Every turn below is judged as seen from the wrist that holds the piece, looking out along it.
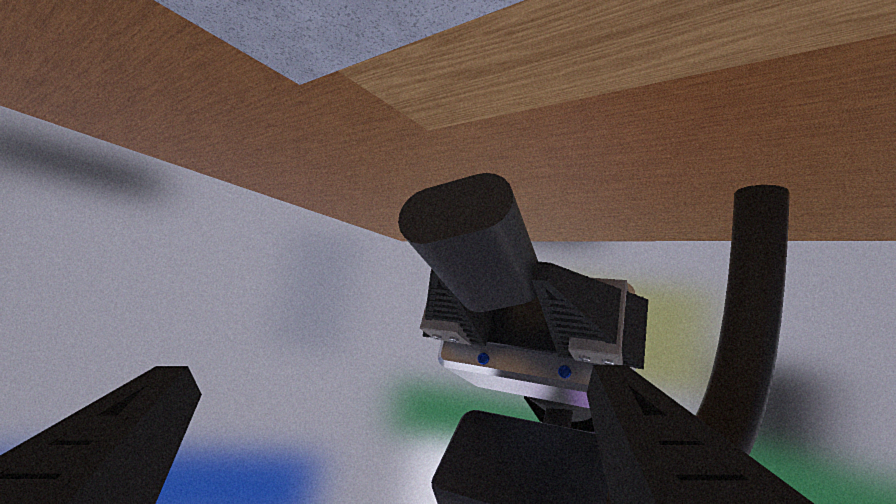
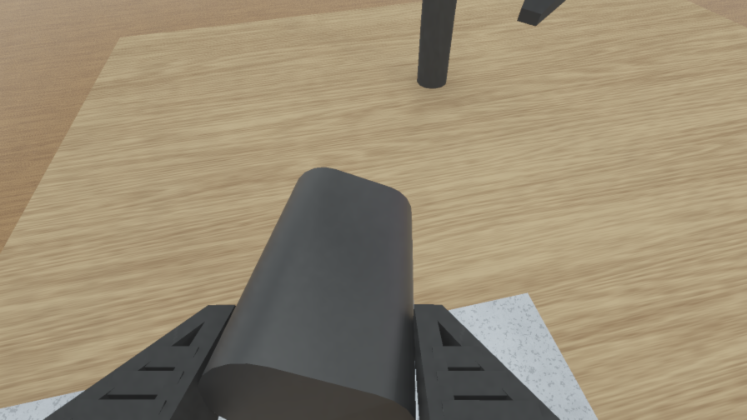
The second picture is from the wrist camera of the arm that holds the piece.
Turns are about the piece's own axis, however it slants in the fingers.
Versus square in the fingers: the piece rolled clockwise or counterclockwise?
clockwise

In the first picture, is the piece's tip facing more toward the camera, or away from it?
toward
